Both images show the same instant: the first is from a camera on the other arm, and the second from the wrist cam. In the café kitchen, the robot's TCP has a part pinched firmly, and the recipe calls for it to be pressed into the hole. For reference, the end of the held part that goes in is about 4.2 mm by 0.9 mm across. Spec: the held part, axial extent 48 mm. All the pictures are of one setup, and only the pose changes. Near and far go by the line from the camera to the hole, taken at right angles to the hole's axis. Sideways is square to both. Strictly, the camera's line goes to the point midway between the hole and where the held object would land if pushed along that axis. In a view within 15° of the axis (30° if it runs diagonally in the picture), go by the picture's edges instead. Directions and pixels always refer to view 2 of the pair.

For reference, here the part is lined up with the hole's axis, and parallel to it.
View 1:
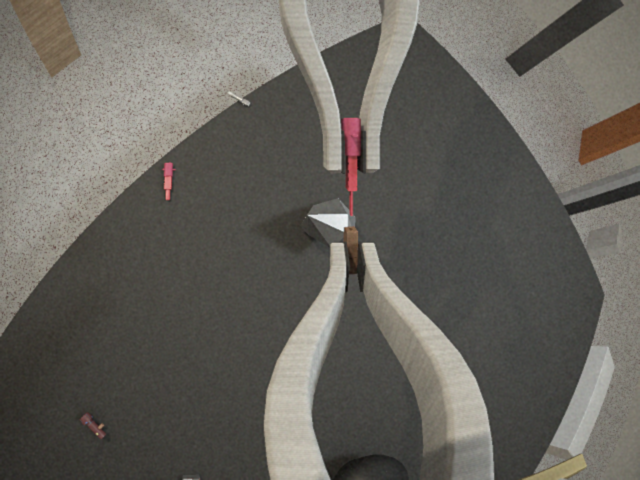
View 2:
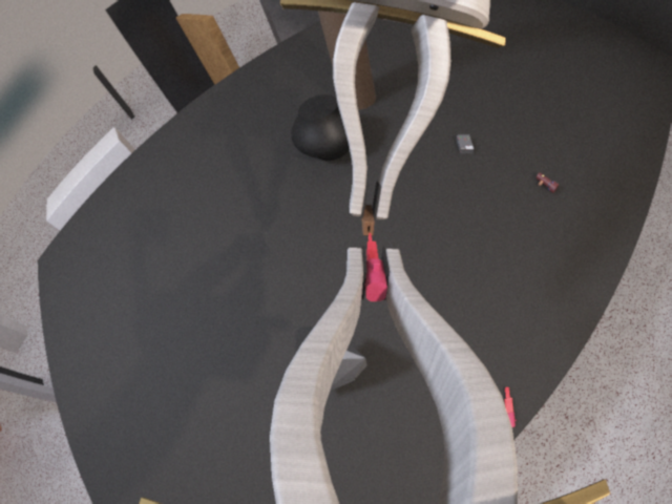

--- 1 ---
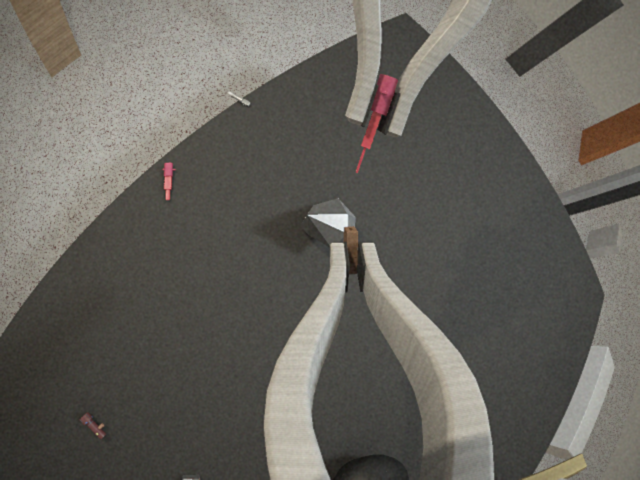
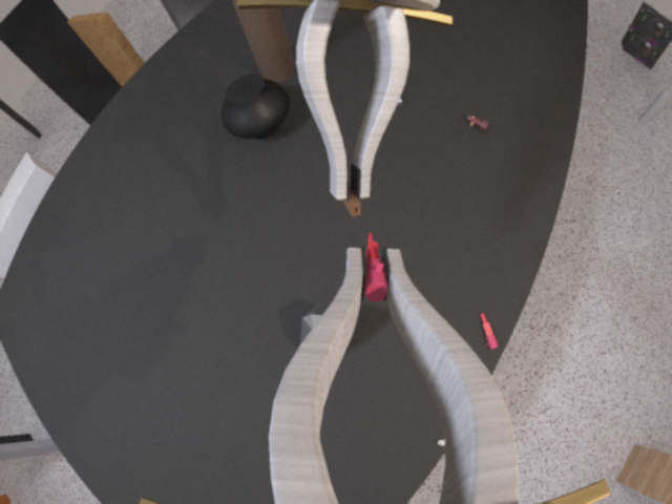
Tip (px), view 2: (369,235)
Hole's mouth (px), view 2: (356,210)
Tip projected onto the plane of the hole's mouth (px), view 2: (352,207)

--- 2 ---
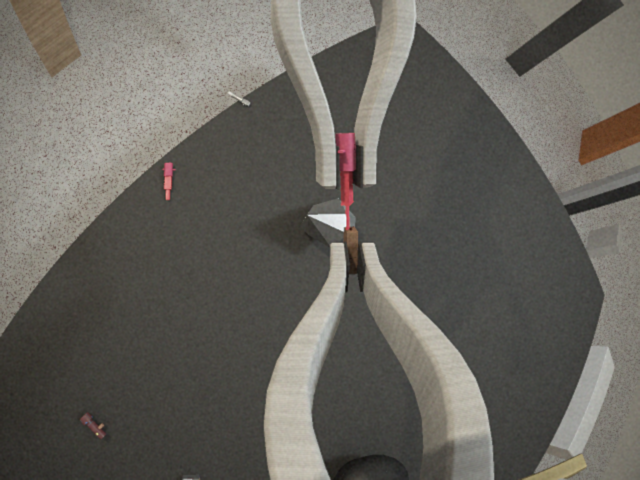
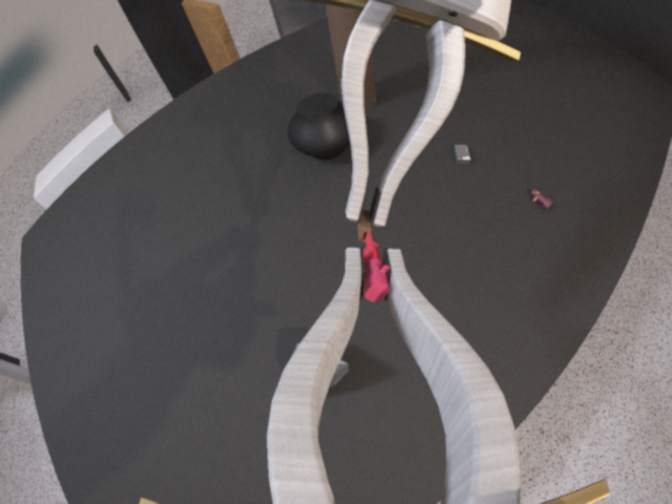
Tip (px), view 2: (367,235)
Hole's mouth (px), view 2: (364,235)
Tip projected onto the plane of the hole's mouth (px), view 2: (367,235)
